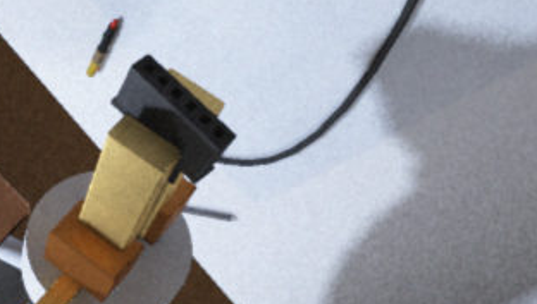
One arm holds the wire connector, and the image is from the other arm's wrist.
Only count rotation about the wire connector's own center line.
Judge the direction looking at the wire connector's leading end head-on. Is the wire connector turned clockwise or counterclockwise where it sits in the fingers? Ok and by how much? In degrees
Clockwise, 8.3°
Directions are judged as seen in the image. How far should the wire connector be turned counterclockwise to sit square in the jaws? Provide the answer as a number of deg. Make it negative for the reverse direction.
8.3
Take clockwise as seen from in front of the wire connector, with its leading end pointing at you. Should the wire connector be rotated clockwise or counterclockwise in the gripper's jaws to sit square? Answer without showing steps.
Counterclockwise
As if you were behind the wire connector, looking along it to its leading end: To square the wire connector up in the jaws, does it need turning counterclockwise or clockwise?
Clockwise
